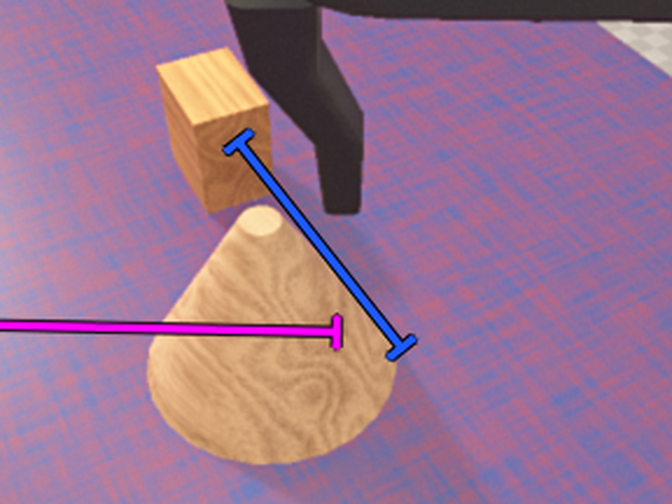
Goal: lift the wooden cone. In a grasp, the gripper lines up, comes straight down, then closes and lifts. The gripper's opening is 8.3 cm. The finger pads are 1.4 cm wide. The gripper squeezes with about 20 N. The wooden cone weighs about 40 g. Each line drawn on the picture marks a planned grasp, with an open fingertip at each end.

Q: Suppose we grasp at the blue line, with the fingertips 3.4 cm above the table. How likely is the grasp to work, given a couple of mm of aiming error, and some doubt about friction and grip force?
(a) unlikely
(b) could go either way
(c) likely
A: a
